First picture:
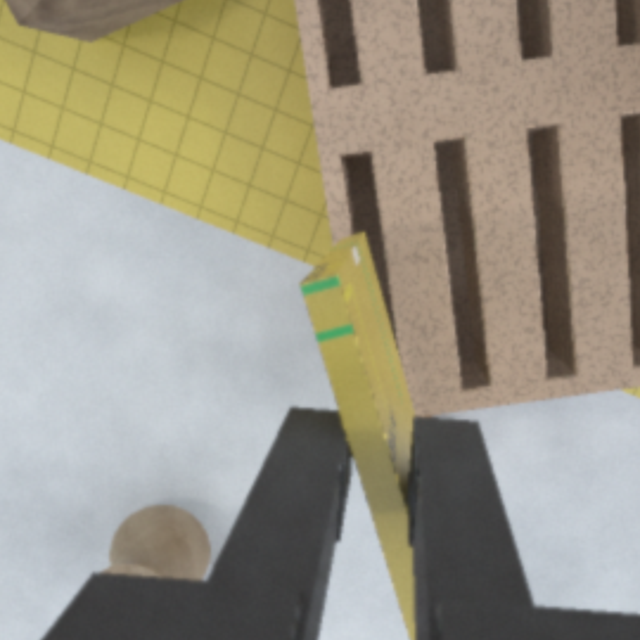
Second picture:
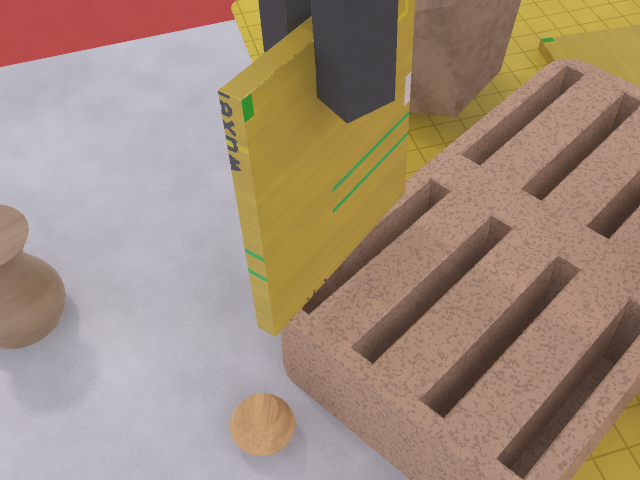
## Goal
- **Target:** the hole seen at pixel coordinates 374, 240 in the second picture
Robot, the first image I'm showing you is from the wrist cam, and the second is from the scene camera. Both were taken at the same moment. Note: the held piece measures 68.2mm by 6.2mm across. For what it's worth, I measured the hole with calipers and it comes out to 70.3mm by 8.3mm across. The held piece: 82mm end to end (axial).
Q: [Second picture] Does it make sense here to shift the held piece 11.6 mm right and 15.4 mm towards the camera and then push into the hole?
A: No. That move goes the wrong way. Twist the held piece 8° clockwise, as seen from its tail end. Shift the held piece 11.6 mm right and 15.4 mm away from the camera. Then slide it straight in.
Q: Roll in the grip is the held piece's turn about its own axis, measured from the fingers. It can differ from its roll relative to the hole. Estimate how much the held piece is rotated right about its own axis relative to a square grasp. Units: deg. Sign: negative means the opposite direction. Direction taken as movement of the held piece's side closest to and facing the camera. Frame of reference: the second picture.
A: 20
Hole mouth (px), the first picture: (374, 282)
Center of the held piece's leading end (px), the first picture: (387, 356)
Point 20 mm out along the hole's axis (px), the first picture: (374, 293)
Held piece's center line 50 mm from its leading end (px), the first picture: (382, 414)
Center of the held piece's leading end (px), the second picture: (336, 255)
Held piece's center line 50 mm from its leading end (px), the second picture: (331, 126)
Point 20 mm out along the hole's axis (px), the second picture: (377, 197)
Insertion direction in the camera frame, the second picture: [0.01, 0.66, 0.75]
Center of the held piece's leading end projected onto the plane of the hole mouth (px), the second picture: (336, 276)
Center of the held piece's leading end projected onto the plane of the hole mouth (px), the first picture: (386, 348)
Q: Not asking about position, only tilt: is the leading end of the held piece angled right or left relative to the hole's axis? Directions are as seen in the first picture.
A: Right
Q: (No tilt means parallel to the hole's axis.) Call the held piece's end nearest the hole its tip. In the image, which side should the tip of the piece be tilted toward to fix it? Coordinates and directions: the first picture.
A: Left
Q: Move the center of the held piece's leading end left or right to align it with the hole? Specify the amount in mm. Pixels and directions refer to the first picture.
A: Left, 3.6 mm
